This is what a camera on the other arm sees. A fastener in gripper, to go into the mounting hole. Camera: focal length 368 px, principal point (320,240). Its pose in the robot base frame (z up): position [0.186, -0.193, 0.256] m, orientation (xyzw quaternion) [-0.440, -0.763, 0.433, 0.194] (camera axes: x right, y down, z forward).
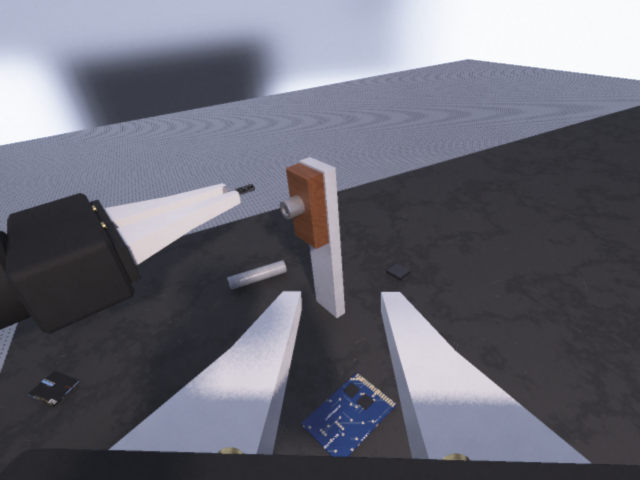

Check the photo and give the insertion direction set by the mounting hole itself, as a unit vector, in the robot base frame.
[-0.94, 0.34, 0.00]

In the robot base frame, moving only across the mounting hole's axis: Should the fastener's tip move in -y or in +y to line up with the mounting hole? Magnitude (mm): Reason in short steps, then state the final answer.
Move down in the image ≈ 25.6 mm, along [0.16, 0.45, -0.88]
Move away from the camera ≈ -15.3 mm, along [-0.30, -0.83, -0.48]
y: 25.6 × 0.45 + -15.3 × -0.83 = 24.2 mm
Answer: 24.2 mm +y

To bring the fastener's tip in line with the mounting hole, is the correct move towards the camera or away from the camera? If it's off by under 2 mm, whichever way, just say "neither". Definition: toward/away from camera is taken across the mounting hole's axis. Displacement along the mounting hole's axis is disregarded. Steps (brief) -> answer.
Tip at (253,187), mounting hole at (284,210)
Gap along the axis ≈ 10.4 mm
Pushed straight in, it lands at (264,182)
Its miss has a component of 8.1 px away from the camera
Scale that way ≈ 0.53 px/mm
Offset = 8.1 / 0.53 = 15.3 mm
Answer: Towards

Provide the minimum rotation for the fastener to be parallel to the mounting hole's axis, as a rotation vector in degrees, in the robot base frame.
[1, 2, 2]

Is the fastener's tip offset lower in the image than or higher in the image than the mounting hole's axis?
Higher

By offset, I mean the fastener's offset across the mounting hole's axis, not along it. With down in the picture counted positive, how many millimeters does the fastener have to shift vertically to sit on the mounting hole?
25.6 mm

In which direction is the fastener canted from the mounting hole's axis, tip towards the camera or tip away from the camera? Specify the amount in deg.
Hard to tell from this view: somewhere between 20° towards and 12° away. A closer look or another angle would help.

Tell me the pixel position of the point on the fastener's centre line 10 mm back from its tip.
(241,190)

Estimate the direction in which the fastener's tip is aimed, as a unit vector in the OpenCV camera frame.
[0.81, -0.35, 0.46]
